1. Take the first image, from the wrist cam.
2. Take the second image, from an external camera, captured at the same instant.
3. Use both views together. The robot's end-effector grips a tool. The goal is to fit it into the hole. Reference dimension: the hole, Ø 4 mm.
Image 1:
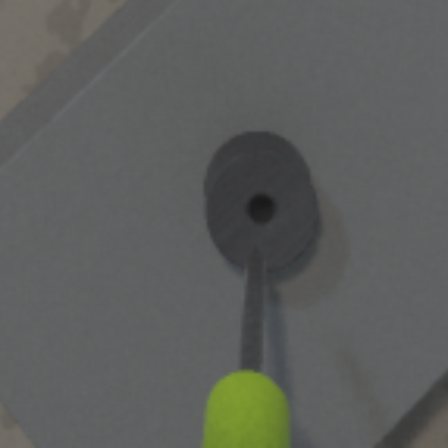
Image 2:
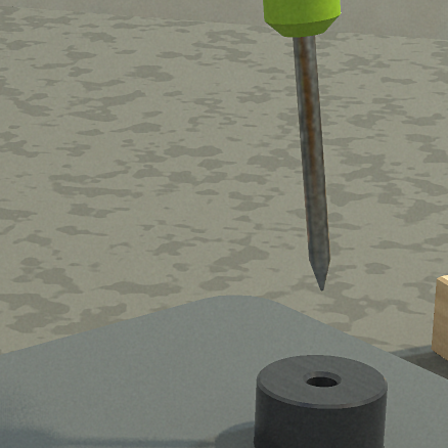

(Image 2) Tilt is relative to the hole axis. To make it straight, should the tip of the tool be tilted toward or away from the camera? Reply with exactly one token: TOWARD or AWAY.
AWAY
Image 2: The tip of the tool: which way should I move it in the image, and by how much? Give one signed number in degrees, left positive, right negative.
7°
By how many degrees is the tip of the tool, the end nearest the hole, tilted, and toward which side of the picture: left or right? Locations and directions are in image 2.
7° to the right
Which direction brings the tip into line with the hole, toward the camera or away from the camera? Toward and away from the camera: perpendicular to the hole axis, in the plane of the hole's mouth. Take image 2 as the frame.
Toward
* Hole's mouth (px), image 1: [262, 211]
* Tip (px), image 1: [256, 247]
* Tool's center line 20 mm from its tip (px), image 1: [252, 333]
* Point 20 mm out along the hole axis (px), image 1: [271, 268]
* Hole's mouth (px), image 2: [321, 379]
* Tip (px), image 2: [322, 290]
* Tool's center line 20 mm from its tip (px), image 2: [311, 137]
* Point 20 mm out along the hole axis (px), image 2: [329, 233]
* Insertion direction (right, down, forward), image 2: [0.02, 0.92, 0.40]
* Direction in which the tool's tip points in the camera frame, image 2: [0.12, 0.95, 0.30]
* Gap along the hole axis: 11.7 mm
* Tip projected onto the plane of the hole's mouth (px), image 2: [317, 374]
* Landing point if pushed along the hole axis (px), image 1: [251, 215]
